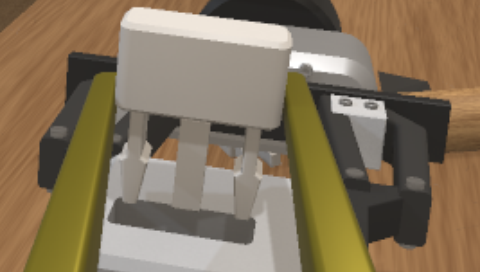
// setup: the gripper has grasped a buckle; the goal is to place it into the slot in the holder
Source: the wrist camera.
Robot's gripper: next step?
Tilt the buckle's rear end 3° to the left and 3° nearer to the camera, pivoting on its leading end. Turn it 4° clockwise, as seen from its rear end. Move the buckle 0.9 mm to the left and 3.6 mm nearer to the camera. Then guide it straight in.
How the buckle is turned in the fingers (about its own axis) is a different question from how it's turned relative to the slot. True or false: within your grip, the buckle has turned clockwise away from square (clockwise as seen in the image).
True
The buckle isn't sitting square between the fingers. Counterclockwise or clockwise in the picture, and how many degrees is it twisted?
Clockwise, 5°
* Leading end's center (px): (187, 200)
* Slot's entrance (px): (181, 220)
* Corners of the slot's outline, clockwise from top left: (116, 196), (256, 217), (252, 245), (105, 222)
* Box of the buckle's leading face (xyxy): [122, 181, 250, 220]
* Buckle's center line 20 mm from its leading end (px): (197, 113)
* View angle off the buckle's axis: 56°
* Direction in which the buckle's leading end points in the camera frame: [-0.10, 0.95, 0.29]
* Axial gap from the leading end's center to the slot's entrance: 2.1 mm
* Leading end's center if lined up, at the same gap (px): (182, 211)
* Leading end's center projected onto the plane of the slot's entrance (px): (186, 208)
